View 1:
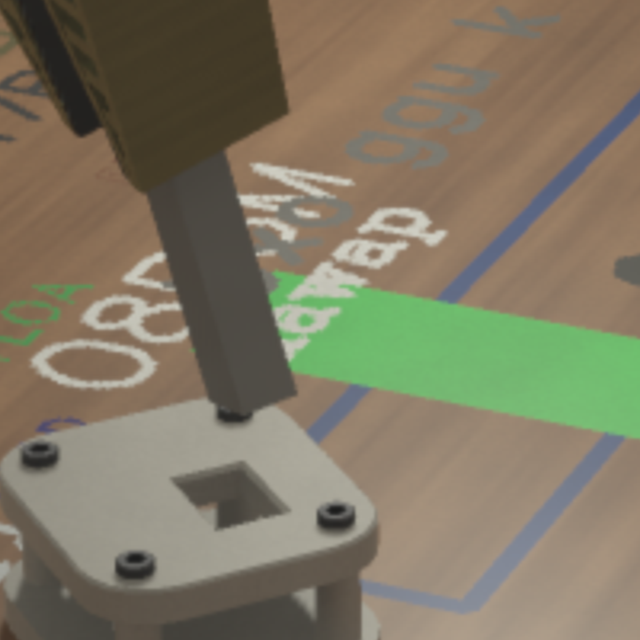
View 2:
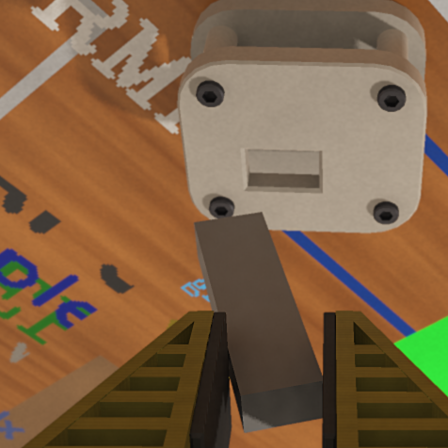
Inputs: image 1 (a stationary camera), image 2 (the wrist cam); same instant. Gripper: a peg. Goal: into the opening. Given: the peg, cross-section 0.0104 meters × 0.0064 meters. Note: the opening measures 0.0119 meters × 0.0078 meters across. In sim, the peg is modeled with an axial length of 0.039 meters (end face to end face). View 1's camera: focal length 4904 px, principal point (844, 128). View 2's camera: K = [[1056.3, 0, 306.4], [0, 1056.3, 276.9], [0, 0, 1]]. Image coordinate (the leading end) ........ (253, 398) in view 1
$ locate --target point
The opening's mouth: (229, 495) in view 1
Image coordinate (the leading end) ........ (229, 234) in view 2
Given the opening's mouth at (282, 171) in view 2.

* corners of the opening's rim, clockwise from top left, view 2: (244, 151), (318, 153), (319, 190), (247, 188)
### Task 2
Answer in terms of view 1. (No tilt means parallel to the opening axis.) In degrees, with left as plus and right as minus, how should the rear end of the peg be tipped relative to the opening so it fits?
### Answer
-14°
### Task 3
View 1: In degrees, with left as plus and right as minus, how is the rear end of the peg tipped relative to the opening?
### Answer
+14°
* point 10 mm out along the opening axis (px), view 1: (227, 413)
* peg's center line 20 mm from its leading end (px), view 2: (254, 313)
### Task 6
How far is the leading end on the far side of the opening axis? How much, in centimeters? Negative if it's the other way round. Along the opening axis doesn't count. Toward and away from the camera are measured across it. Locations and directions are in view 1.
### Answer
-0.62
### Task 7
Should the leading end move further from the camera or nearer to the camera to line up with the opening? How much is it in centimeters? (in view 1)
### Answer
0.62 cm further
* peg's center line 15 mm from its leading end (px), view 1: (213, 266)
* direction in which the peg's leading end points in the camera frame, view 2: [-0.23, -0.58, 0.78]
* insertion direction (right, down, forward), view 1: [-0.02, 0.91, 0.42]
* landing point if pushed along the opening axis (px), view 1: (257, 521)
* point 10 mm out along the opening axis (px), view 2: (276, 212)
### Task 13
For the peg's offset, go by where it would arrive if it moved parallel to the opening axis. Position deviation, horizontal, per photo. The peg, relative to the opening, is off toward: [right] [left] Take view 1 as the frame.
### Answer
Right
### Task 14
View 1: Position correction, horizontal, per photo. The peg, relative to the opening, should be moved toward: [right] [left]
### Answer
Left
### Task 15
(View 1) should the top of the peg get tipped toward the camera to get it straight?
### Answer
yes
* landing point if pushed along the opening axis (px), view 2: (240, 171)
